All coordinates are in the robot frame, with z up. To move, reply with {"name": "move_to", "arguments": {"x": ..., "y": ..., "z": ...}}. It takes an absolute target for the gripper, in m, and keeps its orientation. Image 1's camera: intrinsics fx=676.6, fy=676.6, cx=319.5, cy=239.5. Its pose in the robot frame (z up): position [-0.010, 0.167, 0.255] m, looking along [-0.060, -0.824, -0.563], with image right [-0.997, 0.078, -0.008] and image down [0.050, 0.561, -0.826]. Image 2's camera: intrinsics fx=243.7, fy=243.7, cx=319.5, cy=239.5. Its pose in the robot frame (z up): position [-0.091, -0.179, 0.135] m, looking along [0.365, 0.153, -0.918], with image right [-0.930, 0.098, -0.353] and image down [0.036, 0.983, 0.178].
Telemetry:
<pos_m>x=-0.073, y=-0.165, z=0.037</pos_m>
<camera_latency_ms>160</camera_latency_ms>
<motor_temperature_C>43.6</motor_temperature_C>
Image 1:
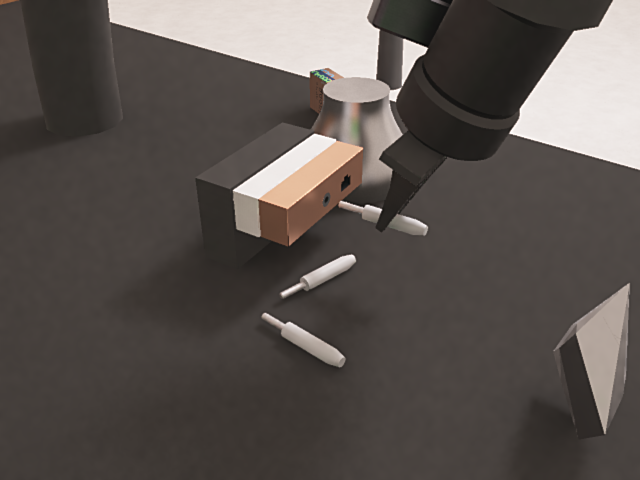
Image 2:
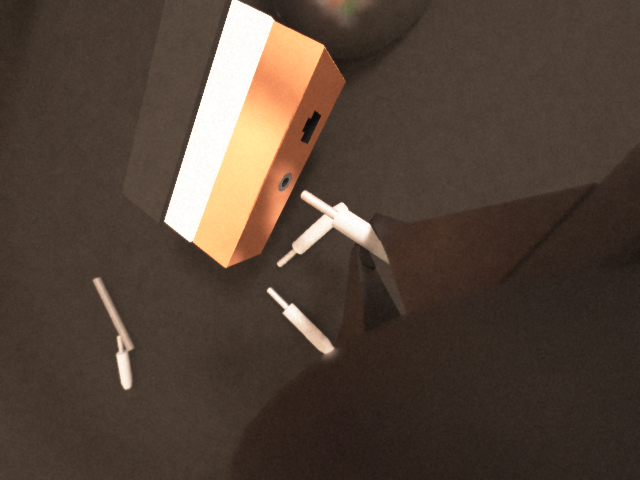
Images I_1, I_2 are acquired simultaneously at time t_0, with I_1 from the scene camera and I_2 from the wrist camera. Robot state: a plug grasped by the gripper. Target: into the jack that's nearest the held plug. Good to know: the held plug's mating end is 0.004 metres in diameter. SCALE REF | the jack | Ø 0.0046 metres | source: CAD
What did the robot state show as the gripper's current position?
x=-0.073, y=-0.165, z=0.037
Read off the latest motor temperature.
43.6 C
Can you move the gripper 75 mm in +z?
{"name": "move_to", "arguments": {"x": -0.073, "y": -0.165, "z": 0.112}}
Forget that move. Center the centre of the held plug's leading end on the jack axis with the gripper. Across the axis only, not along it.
{"name": "move_to", "arguments": {"x": -0.073, "y": -0.165, "z": 0.037}}
